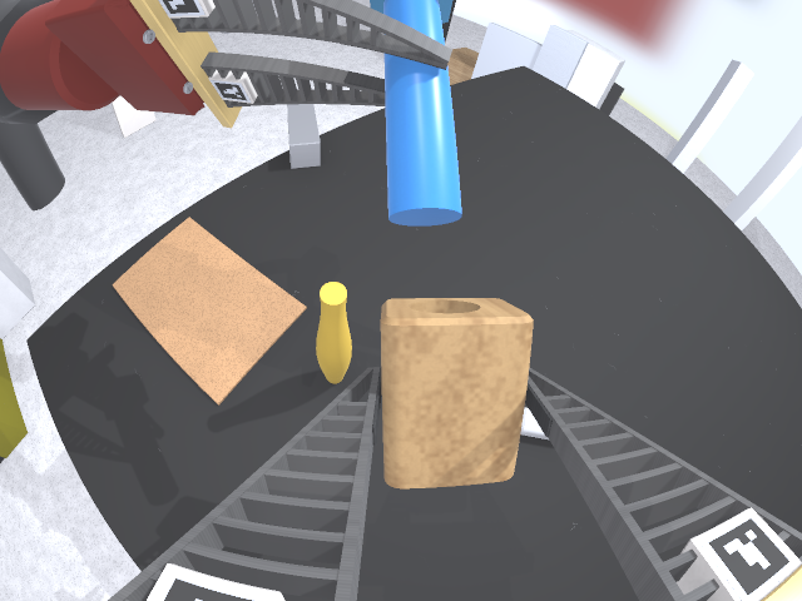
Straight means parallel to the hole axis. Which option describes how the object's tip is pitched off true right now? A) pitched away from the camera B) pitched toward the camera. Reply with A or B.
B
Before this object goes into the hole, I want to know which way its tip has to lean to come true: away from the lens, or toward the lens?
Away from the lens
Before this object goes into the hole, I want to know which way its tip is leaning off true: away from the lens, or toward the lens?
Toward the lens
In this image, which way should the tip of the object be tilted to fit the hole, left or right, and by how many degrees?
Left, 3 degrees
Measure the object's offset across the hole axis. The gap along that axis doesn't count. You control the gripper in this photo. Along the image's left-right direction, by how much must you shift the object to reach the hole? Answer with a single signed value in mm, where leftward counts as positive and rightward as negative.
-5.4 mm
